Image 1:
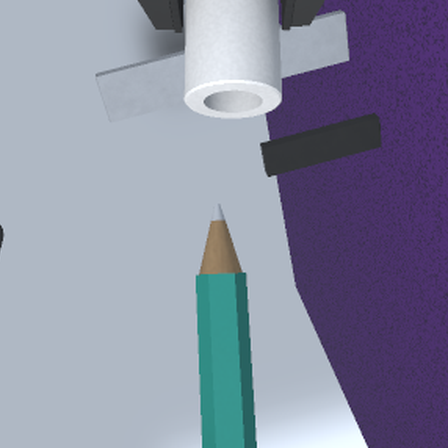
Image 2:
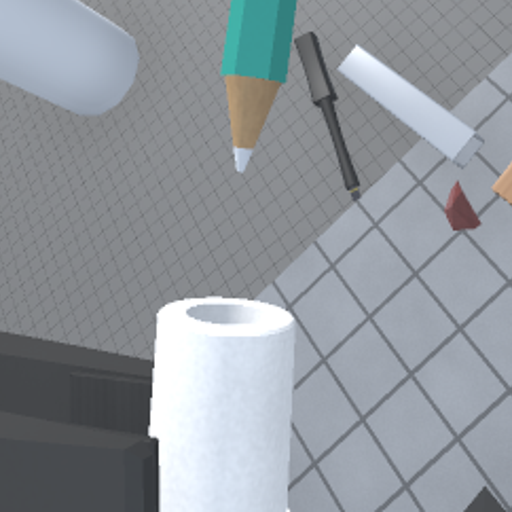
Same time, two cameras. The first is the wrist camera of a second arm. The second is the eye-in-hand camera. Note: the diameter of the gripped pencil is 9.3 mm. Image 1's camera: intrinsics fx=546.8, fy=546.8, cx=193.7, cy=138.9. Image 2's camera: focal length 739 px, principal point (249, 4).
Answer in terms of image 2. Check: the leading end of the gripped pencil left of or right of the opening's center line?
Right

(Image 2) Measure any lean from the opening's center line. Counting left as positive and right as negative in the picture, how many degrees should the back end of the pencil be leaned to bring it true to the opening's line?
4.7°

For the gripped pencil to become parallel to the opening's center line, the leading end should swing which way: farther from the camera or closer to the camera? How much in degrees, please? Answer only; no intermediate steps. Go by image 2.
Farther, 0.1 deg

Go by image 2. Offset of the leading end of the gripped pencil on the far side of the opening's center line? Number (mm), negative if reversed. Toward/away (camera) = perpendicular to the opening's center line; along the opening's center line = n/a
-4.1

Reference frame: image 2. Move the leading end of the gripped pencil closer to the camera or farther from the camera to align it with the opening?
Farther
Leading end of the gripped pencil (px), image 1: (217, 204)
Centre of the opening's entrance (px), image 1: (233, 102)
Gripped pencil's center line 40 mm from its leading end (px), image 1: (229, 437)
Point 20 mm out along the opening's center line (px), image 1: (234, 203)
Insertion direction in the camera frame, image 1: [0.01, -0.95, 0.31]
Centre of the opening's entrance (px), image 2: (227, 313)
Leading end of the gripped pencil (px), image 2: (240, 171)
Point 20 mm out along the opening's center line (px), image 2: (235, 166)
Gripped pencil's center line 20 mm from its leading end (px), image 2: (260, 28)
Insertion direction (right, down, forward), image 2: [-0.06, 0.99, -0.16]
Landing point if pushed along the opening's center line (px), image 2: (231, 321)
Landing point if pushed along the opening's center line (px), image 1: (217, 107)

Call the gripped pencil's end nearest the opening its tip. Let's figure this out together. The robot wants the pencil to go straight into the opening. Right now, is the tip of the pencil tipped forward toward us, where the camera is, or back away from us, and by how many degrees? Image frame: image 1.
Forward toward us, 3.9 degrees.

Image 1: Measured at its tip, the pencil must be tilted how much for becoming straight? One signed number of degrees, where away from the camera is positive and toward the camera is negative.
+3.9°
